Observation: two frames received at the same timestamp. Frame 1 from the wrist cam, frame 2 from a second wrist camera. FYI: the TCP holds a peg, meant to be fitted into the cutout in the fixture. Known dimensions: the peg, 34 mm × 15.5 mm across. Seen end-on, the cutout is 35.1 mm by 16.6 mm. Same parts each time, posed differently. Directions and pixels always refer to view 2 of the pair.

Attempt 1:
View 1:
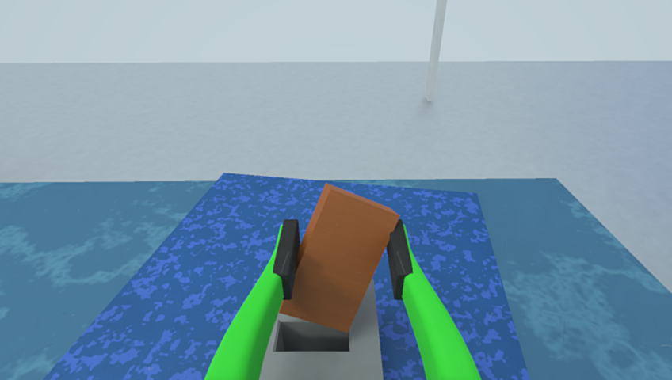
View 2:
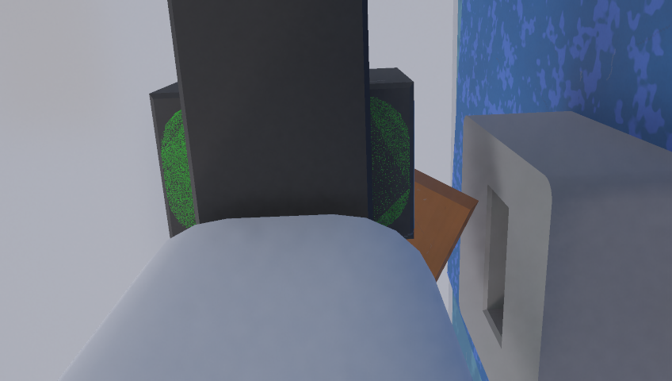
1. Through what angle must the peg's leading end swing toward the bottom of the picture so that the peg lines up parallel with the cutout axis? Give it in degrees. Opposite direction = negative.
-31.5
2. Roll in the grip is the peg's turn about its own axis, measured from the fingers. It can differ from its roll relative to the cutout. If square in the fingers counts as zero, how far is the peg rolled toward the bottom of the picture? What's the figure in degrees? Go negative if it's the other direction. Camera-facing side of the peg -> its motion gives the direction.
-11.1
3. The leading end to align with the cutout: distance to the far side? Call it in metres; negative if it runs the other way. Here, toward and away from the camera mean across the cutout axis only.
-0.0025
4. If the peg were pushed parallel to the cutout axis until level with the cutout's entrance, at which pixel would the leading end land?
x=491, y=260

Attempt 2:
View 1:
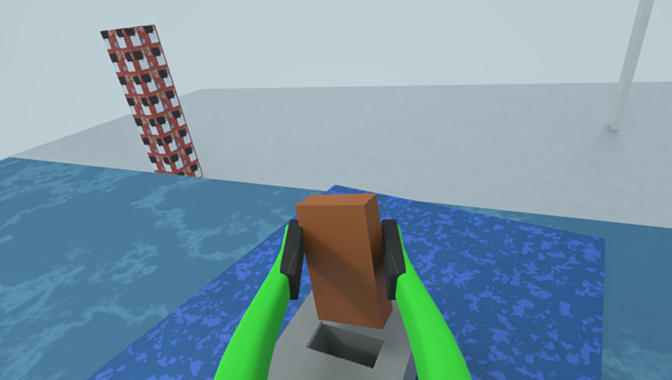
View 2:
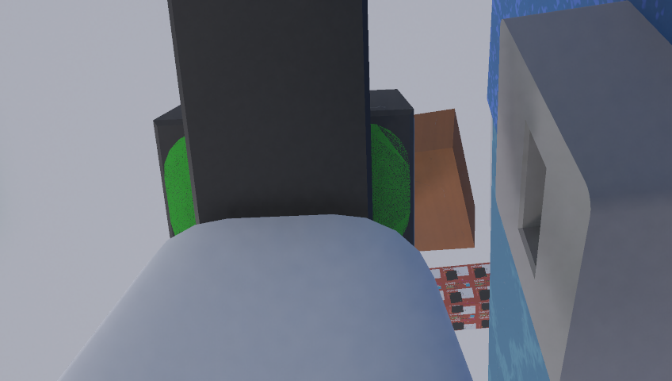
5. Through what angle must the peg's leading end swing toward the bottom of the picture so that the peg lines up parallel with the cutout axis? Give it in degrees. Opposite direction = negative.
-0.9
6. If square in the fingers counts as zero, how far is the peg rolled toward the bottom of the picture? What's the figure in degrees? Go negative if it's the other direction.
25.3
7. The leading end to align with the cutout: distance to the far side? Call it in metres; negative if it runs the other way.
-0.0020
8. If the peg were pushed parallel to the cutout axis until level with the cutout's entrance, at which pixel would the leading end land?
x=524, y=173
